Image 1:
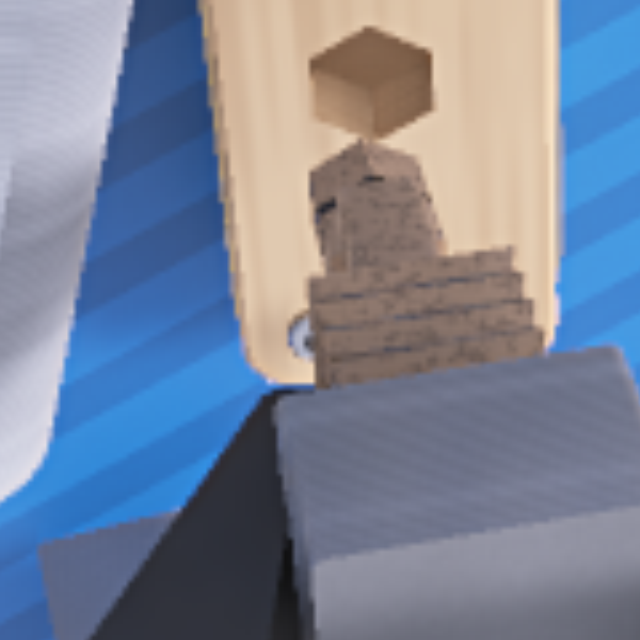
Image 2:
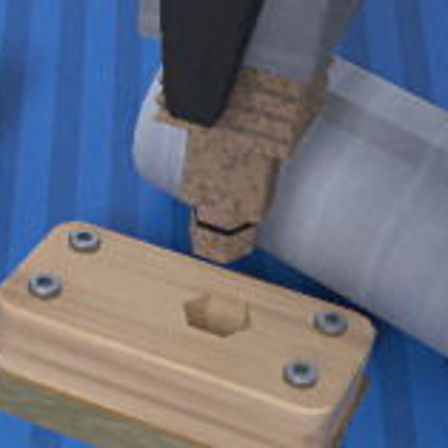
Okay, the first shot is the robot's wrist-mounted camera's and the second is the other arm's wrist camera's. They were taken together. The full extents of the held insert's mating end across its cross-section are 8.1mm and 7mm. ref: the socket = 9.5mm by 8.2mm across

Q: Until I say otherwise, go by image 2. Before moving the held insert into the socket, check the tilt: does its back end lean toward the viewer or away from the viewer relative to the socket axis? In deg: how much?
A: Toward, 7 degrees
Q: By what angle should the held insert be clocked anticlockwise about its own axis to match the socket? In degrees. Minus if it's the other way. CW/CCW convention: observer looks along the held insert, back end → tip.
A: 0
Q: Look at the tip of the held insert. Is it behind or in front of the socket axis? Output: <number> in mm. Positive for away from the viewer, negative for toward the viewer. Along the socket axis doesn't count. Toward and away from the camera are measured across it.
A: 1
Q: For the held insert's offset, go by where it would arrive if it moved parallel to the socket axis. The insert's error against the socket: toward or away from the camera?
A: Away
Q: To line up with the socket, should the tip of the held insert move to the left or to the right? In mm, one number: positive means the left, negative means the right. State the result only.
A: -1
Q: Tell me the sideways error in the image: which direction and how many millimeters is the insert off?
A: Left, 1 mm
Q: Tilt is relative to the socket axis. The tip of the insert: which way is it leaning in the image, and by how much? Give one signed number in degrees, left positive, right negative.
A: -2°
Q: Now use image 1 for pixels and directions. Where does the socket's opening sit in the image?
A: (372, 85)
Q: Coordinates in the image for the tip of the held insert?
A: (363, 187)
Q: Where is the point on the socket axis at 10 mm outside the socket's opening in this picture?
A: (380, 172)
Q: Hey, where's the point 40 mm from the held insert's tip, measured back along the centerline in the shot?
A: (495, 633)
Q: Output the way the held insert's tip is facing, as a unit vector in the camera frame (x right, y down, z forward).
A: [-0.24, -0.60, 0.76]
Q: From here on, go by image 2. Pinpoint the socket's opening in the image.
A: (217, 314)
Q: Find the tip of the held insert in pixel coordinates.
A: (220, 243)
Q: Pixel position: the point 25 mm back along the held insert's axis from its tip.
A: (248, 54)
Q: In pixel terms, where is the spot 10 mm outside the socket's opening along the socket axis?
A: (231, 245)
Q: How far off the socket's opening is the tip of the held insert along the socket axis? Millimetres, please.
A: 9 mm
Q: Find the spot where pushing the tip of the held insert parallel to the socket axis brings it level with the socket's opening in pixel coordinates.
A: (207, 305)
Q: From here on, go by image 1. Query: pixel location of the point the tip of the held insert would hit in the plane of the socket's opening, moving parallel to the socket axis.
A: (357, 107)
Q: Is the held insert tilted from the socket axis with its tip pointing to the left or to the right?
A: Left
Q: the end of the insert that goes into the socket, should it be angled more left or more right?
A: right
